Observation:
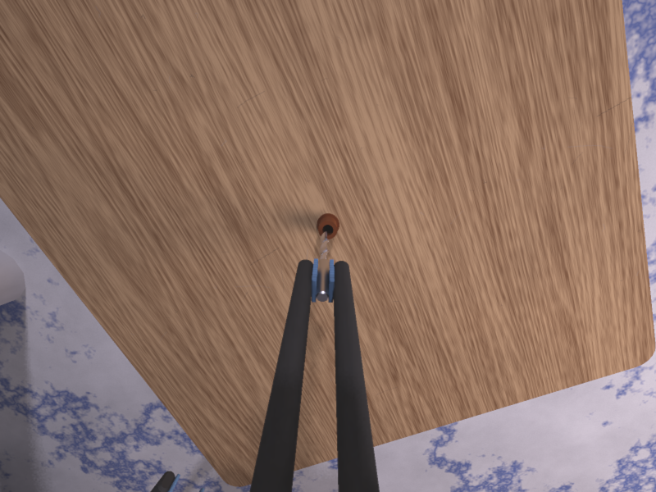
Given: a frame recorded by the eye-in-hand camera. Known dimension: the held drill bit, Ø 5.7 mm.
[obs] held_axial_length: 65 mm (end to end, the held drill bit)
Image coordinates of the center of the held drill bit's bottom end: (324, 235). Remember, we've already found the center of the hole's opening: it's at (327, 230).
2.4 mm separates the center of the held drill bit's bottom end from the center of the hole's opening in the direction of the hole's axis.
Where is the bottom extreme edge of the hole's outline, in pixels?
(327, 235)
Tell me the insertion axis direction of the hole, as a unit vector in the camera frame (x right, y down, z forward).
[0.01, -0.28, 0.96]
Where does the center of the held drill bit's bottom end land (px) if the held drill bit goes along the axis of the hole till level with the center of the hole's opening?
(324, 234)
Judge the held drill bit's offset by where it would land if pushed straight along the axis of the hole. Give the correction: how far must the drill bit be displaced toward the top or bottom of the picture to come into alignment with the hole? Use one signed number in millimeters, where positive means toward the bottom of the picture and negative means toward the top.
-2.7 mm
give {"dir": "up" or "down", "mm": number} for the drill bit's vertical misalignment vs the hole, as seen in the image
{"dir": "down", "mm": 2.7}
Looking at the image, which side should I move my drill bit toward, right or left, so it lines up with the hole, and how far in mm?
Right, 2.0 mm
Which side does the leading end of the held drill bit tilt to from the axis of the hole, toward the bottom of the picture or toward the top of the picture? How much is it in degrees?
11° up
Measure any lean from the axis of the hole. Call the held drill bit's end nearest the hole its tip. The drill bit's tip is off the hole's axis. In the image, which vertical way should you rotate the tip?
Down
